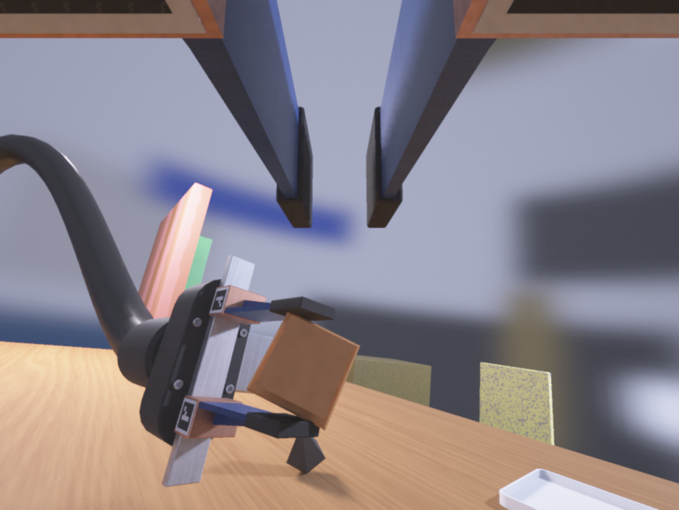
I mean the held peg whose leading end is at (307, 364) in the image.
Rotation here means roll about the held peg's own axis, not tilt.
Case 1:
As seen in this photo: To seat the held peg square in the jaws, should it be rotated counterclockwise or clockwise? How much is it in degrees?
17.6 degrees counterclockwise
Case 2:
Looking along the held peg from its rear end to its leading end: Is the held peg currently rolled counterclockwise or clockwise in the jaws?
counterclockwise
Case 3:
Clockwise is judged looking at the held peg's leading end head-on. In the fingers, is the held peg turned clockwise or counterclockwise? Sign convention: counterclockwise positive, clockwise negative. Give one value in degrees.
-17.6
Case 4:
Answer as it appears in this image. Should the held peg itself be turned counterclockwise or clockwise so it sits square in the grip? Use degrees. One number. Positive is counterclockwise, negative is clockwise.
17.6
